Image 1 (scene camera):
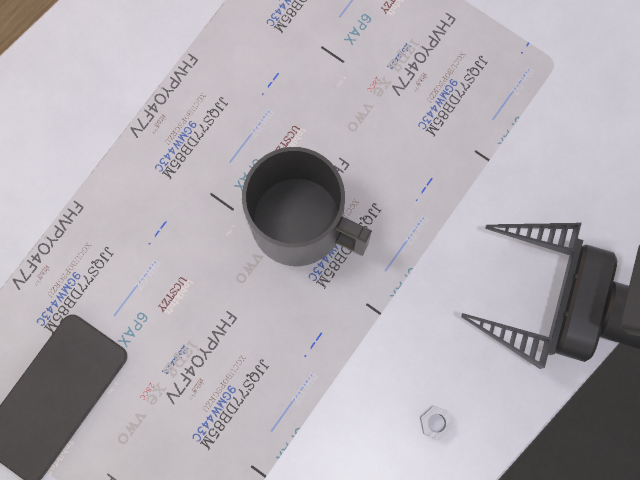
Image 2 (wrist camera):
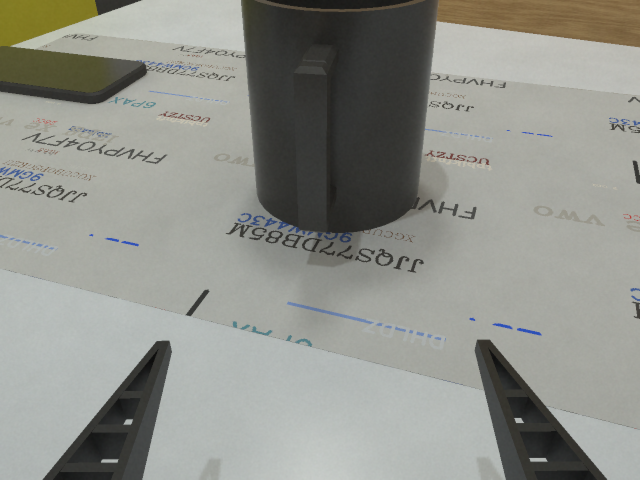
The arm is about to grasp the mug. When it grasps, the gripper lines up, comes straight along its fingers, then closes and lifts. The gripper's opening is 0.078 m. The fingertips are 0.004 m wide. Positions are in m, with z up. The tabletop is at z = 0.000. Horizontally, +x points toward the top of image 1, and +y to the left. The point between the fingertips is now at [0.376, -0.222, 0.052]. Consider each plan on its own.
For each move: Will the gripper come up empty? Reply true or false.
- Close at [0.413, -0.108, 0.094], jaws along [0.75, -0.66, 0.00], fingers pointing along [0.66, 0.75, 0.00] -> true
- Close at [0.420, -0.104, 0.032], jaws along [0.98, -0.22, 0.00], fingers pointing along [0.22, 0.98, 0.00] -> false
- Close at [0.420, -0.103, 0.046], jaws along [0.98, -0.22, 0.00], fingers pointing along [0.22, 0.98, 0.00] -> false
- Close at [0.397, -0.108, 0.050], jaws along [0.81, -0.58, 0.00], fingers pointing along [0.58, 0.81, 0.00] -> false
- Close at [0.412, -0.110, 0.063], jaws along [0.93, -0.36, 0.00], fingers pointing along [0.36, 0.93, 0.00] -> false
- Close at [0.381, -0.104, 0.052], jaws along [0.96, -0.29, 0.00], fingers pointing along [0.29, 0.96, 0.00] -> false
